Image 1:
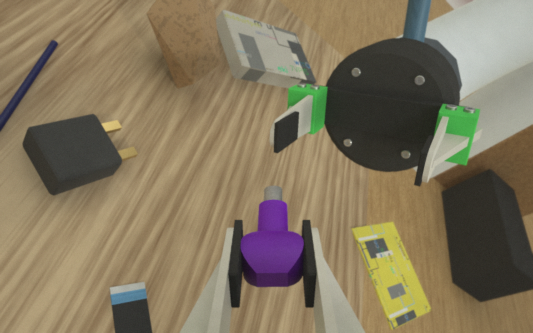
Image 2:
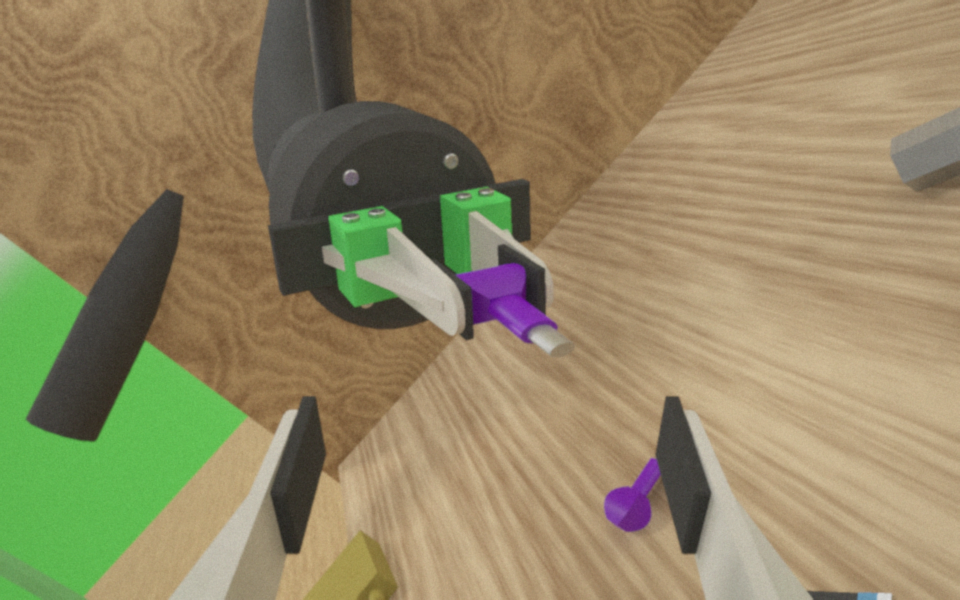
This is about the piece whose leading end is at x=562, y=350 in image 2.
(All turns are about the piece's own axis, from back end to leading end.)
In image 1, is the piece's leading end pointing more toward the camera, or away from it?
Away
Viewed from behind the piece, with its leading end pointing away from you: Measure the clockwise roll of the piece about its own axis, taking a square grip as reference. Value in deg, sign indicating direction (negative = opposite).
-2
